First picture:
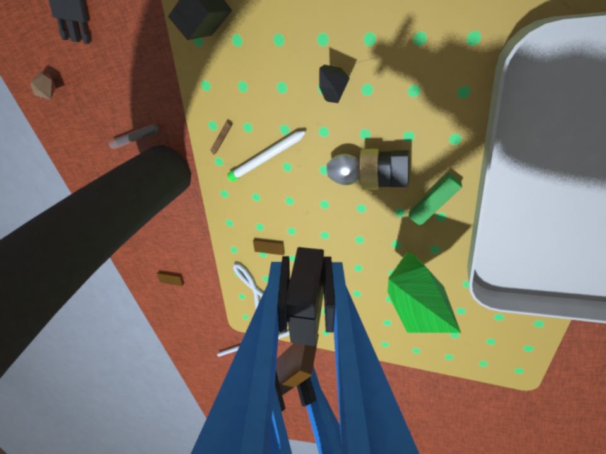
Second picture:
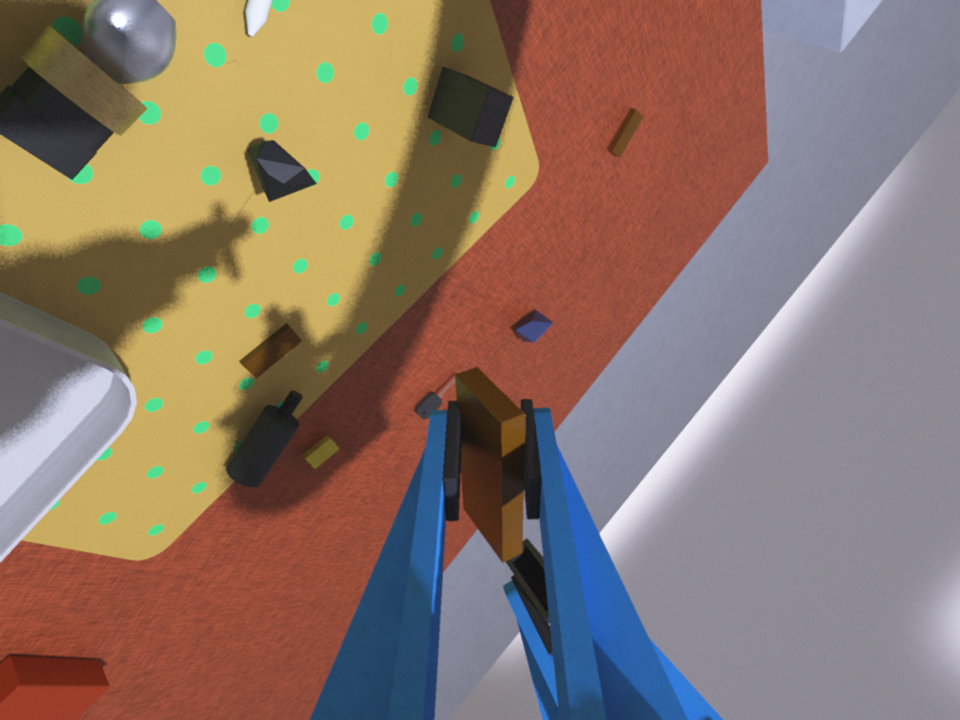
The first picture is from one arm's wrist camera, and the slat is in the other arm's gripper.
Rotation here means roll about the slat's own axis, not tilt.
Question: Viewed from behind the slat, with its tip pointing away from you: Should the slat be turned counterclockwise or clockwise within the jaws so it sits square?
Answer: Clockwise
